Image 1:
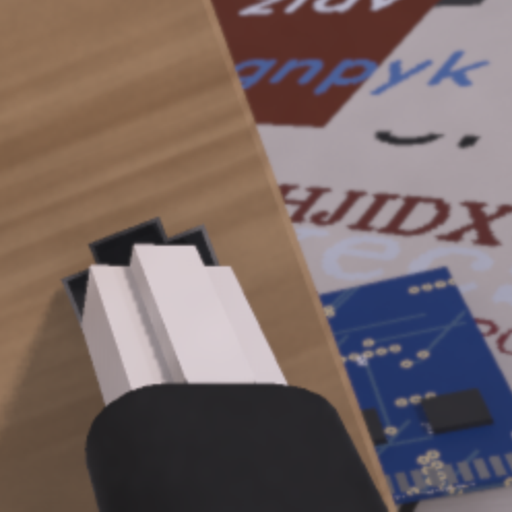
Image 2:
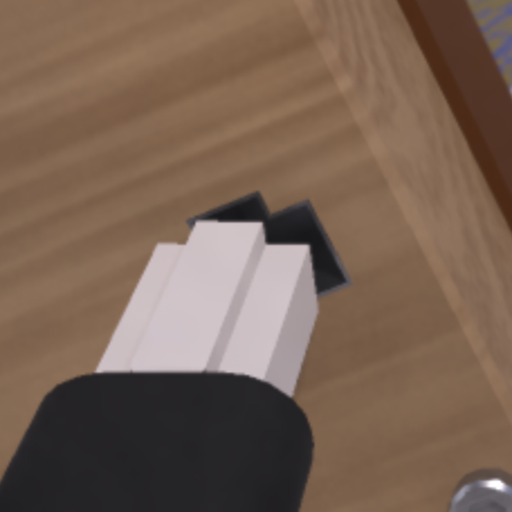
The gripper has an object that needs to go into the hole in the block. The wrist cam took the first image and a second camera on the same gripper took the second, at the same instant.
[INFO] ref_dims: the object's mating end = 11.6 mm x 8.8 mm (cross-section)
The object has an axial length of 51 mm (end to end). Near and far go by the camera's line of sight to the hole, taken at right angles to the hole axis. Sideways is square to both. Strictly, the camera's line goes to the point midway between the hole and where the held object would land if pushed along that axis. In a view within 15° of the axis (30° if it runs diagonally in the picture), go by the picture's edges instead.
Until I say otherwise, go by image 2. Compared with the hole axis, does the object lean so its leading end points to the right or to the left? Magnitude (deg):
7° left
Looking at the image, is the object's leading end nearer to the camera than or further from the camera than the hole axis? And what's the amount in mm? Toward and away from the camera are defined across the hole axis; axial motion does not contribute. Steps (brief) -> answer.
Image 2: leading end at (240, 275), hole at (258, 271)
Image 1: leading end at (154, 294), hole at (147, 290)
Let g be the gap along the axis, d the offset away from image 2's camera, and s the offset to the right in image 2
s ≈ -1.1 mm
In image 2 it looks 0.9 mm out along the axis: 0.53 g + 0.85 d + 0.01 s = 0.9
In image 1 it looks 0.3 mm across the axis (right is positive): -0.89 d + 0.46 s = 0.3
Solving: g = 3.2 mm, d = -0.9 mm
=> 0.9 mm nearer
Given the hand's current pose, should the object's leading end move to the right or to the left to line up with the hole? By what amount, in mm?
1.1 mm right
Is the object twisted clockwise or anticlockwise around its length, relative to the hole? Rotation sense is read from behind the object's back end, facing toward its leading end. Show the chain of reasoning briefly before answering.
Across its leading end, its midline runs from (165, 275) to (314, 275)
Matched to the hole, that would run from (176, 297) to (305, 252)
So it's rolled about 23° clockwise
=> clockwise
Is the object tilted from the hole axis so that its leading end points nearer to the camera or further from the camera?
nearer
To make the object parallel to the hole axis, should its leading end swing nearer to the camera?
no
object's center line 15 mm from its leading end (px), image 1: (209, 436)
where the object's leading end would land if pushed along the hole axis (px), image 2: (251, 256)
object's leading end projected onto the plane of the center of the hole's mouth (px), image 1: (143, 276)
